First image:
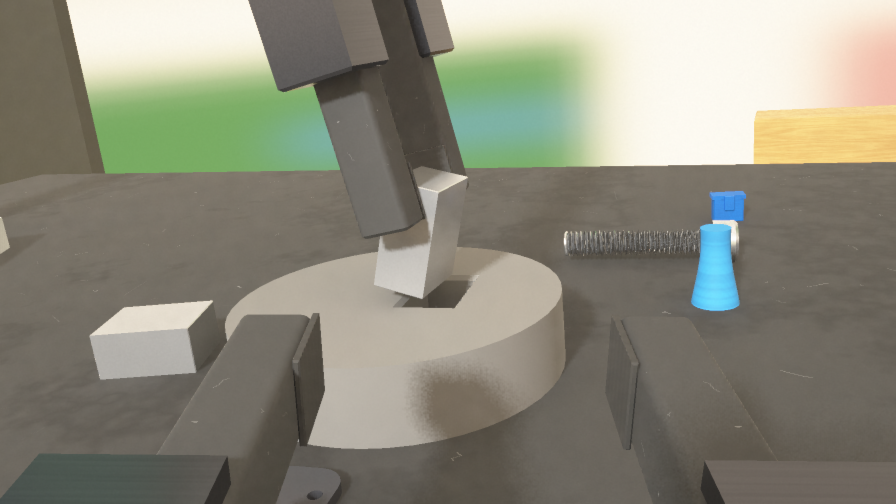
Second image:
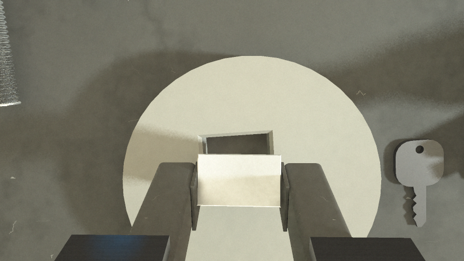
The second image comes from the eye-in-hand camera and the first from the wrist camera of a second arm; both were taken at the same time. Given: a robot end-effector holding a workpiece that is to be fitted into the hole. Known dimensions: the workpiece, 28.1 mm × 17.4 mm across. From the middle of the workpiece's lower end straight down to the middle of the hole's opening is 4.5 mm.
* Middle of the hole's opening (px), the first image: (437, 290)
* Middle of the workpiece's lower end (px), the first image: (414, 280)
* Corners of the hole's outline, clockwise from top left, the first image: (425, 276), (474, 276), (452, 306), (398, 305)
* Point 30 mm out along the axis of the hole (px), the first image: (429, 205)
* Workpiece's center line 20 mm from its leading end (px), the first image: (422, 224)
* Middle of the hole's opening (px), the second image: (236, 156)
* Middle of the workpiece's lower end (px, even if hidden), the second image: (242, 175)
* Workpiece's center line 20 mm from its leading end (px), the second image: (240, 177)
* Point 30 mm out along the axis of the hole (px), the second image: (236, 176)
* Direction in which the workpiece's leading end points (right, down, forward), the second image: [0.07, 0.07, 0.99]
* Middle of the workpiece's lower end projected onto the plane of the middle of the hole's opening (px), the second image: (242, 172)
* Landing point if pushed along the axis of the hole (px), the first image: (415, 292)

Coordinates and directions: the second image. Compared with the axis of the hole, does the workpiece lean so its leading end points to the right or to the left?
Right

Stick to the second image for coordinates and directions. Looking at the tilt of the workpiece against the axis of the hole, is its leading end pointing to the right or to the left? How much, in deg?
3° right

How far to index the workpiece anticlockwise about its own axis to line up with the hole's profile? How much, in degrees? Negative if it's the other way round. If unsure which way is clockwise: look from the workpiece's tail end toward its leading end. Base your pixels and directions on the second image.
+4

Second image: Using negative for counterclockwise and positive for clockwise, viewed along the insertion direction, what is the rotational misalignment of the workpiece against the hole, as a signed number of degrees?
+4°

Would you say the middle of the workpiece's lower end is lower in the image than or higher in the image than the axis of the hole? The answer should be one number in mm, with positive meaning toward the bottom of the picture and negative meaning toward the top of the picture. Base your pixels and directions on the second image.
+7.1

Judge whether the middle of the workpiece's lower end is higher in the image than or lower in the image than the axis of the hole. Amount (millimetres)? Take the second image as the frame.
7.1 mm lower

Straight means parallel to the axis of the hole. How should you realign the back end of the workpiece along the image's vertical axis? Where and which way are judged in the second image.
Tilt it down

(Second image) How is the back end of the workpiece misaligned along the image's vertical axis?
Tilted up
